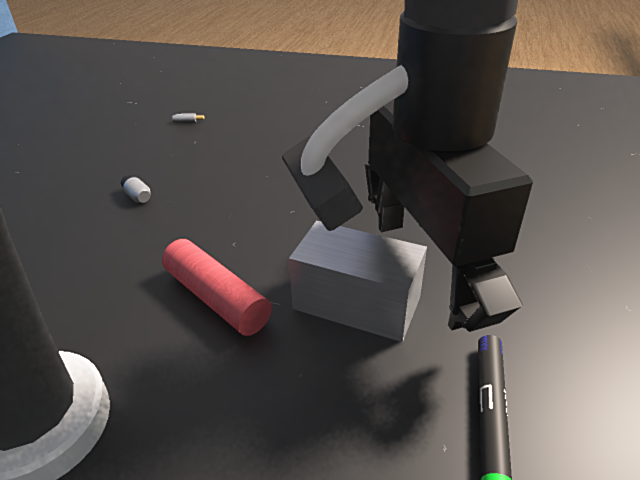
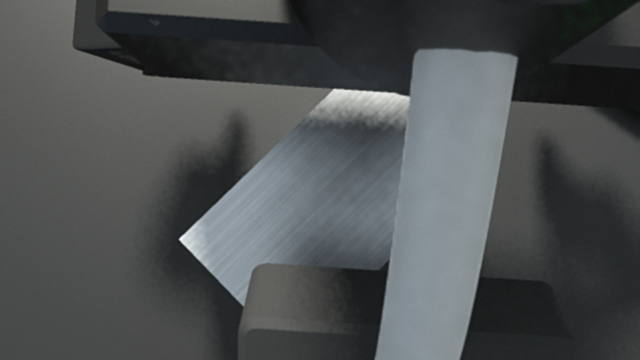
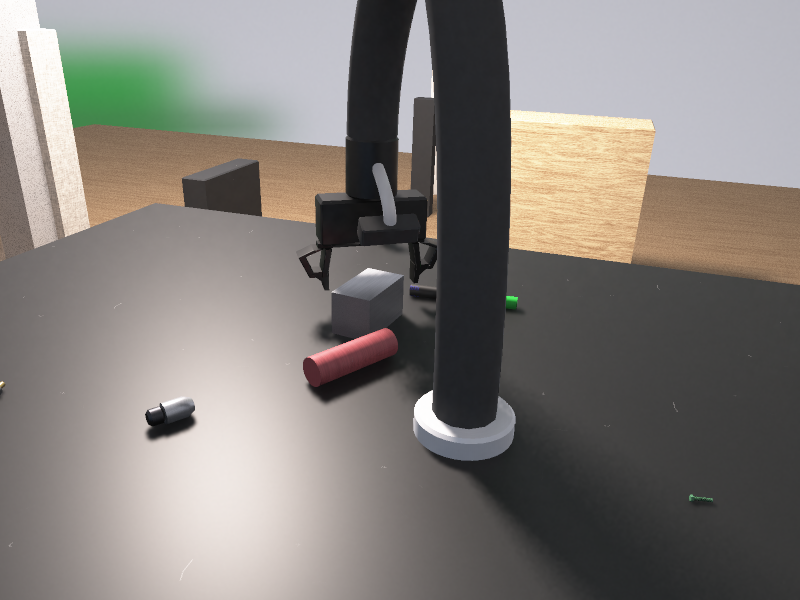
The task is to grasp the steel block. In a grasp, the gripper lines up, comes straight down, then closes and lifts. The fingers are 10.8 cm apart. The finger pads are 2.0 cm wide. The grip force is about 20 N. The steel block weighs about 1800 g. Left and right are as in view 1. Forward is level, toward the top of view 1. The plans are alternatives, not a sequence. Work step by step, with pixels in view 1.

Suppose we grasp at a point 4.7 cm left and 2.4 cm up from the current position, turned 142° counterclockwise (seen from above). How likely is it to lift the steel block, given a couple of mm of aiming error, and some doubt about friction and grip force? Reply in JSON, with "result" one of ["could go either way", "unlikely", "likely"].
Open fingertips: (337, 297) and (379, 206)
Their height above the table: 5.5 cm
Way in: clear.
Between the pads: nothing. They close 0.4 cm short of it.
Answer: {"result": "unlikely"}

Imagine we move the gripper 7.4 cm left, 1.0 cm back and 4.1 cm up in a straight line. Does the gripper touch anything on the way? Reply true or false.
Path of the gripper's tip: (422, 270) to (322, 236)
Height above the table: 3.1 cm to 7.3 cm
Nothing is in the way.
Answer: false
